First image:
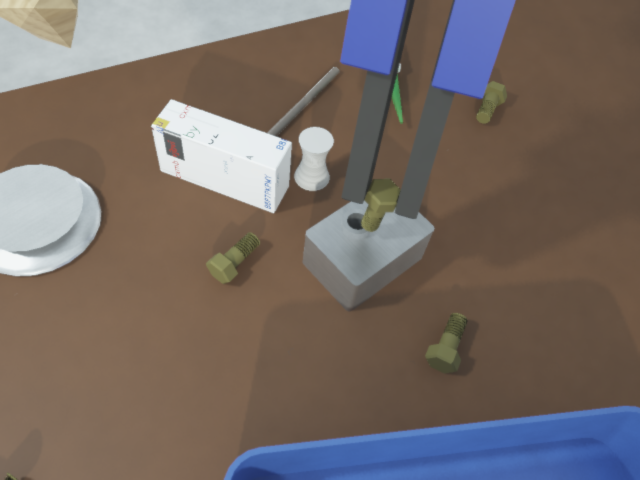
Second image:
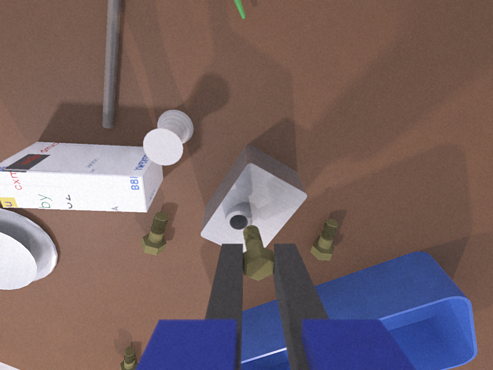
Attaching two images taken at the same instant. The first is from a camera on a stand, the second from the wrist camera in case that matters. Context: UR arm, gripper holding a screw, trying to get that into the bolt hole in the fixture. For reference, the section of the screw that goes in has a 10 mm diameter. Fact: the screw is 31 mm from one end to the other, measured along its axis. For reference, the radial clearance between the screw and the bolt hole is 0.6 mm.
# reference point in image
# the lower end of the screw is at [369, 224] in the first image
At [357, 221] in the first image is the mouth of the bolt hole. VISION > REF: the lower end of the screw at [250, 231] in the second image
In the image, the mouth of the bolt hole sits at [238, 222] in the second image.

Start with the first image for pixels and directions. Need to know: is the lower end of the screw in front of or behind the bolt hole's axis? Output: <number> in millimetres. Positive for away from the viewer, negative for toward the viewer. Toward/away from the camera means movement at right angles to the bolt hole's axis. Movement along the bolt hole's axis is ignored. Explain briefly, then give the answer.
The first image: tip at [369, 224], bolt hole at [357, 221]
The second image: tip at [250, 231], bolt hole at [238, 222]
Let g be the gap along the axis, d the offset away from the first image's camera, and s the offset to the right in the first image
s ≈ 6.9 mm
In the first image it looks -0.1 mm out along the axis: 0.58 g + 0.81 d - 0.01 s = -0.1
In the second image it looks 5.5 mm out along the axis: 0.59 g - 0.81 d - 0.06 s = 5.5
Solving: g = 5.0 mm, d = -3.6 mm
Answer: -3.6
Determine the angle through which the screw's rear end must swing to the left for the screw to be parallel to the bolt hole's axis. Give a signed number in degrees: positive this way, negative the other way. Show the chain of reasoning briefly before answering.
Tip at [369, 224]
30 mm back along its center line: [384, 191]
If it were straight, that would be at [379, 189]
The difference has a component of 6.1 px to the right
At about 2.05 px/mm, that's 6.1 / 2.05 = 3.0 mm
Its rear end leans asin(3.0 / 30) = 6° that way, so its tip points to the left
Answer: 6
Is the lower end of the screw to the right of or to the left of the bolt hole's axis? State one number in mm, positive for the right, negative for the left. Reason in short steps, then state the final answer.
Tip at [369, 224], bolt hole at [357, 221]
Gap along the axis ≈ 5.0 mm
Pushed straight in, it lands at [368, 229]
Its miss has a component of 12.9 px to the right
Scale that way ≈ 1.86 px/mm
Offset = 12.9 / 1.86 = 6.9 mm
Answer: 6.9
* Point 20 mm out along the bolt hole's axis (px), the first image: [362, 199]
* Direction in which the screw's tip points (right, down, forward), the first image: [-0.18, 0.51, 0.84]
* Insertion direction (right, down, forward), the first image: [-0.08, 0.54, 0.84]
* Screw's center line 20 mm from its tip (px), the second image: [256, 254]
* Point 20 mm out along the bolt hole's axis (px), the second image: [239, 244]
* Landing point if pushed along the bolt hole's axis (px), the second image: [250, 226]
